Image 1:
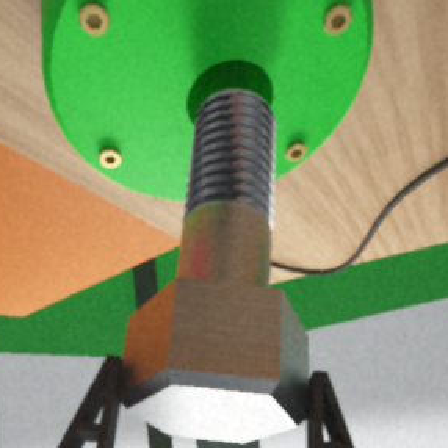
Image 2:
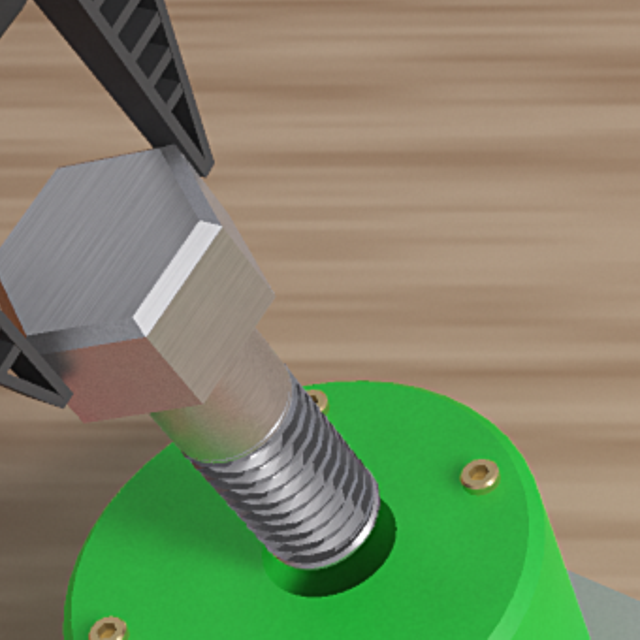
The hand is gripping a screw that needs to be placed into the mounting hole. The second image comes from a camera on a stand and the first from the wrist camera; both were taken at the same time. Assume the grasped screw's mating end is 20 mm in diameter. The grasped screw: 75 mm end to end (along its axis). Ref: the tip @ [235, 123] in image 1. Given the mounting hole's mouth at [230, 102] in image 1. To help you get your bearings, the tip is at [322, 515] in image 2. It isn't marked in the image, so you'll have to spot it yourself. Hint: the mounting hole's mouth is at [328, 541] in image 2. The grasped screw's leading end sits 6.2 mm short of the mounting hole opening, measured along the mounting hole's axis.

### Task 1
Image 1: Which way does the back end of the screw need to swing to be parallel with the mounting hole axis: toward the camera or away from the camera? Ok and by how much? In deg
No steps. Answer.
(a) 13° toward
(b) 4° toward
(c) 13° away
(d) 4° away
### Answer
d

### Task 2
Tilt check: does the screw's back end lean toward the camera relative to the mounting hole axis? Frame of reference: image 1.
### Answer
Yes

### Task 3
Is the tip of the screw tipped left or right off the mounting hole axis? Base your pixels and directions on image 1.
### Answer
Right

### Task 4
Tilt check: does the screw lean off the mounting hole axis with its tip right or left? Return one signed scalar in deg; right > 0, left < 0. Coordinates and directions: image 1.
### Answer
11

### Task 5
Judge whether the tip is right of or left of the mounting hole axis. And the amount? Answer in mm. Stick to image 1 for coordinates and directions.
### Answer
Right, 0.2 mm
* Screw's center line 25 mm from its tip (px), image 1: [228, 203]
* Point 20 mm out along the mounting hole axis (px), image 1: [242, 164]
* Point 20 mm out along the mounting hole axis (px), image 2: [292, 456]
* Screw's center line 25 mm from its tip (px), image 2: [253, 432]
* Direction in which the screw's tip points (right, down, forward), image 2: [0.41, 0.57, 0.72]
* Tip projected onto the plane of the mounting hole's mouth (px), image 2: [334, 541]
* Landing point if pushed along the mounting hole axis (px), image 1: [231, 104]
